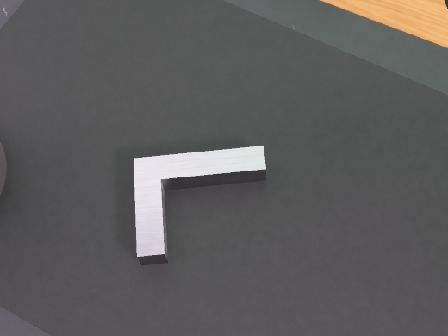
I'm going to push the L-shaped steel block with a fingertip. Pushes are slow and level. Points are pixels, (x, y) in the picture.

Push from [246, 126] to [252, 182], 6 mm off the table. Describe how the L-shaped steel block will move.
It slides, and turns clockwise by about 25° (seen from above).
